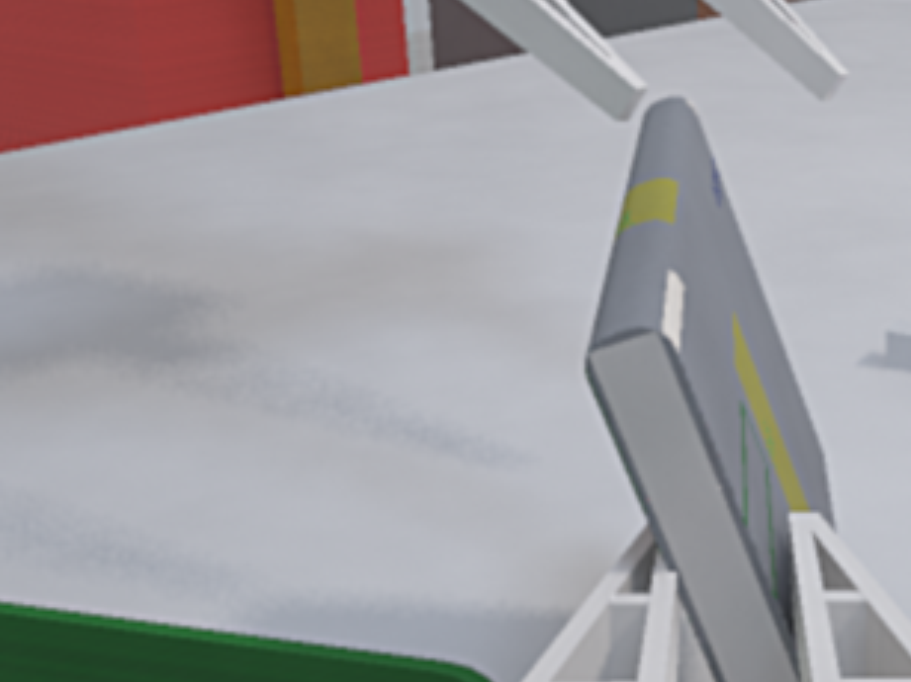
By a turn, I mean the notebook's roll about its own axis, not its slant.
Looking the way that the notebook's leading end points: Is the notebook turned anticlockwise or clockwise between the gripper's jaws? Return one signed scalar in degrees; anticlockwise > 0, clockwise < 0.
18.7
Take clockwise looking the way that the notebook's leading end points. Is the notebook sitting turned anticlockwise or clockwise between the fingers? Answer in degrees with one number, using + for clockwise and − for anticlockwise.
-18.7
